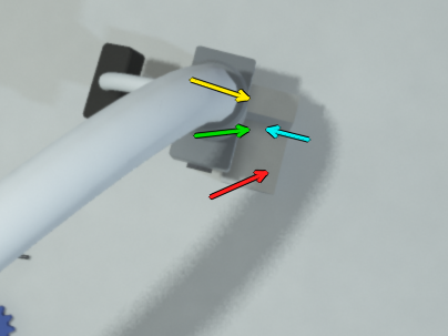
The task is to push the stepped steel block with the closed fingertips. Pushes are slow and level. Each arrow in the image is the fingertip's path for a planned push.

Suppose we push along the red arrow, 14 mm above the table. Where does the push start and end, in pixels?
From (211, 196) to (265, 172)

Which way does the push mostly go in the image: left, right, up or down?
right

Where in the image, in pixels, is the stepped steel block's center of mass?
(262, 126)

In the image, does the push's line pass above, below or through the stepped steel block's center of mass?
Below it

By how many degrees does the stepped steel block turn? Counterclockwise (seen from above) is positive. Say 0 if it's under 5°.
21
